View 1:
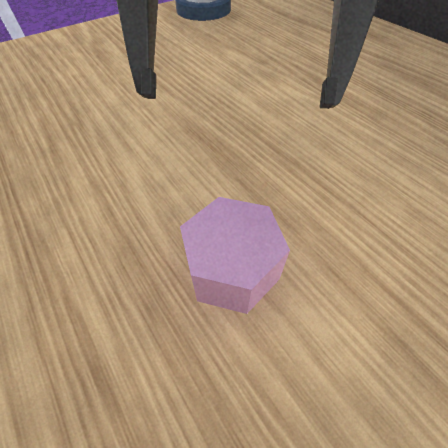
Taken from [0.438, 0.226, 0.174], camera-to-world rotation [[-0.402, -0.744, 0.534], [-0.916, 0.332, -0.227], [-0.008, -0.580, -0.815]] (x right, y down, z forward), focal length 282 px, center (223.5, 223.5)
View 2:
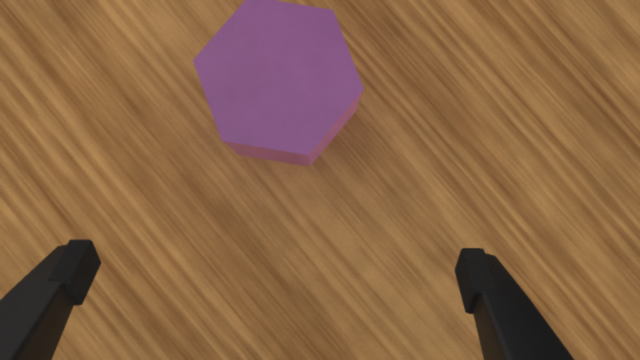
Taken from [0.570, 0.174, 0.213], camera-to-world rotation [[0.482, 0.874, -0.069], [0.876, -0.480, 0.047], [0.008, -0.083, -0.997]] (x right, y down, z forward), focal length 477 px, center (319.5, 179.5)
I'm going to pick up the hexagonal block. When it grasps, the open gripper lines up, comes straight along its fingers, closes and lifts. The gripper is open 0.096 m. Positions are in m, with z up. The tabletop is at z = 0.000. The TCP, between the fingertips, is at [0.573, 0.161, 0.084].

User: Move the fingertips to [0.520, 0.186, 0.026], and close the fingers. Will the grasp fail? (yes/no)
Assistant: no

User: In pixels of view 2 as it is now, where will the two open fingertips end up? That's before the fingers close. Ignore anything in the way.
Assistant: [162, 91] and [404, 97]

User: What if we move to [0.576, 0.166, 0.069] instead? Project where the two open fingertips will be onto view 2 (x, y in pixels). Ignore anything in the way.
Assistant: [140, 246] and [462, 253]

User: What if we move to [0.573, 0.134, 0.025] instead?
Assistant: [106, 274] and [354, 279]

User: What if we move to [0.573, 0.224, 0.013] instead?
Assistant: [310, 166] and [537, 171]

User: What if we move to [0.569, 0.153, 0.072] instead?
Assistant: [86, 248] and [415, 255]

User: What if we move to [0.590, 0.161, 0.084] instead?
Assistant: [126, 308] and [489, 315]

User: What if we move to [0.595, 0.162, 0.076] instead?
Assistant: [149, 313] and [491, 320]

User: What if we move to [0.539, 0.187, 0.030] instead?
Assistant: [184, 131] and [431, 136]
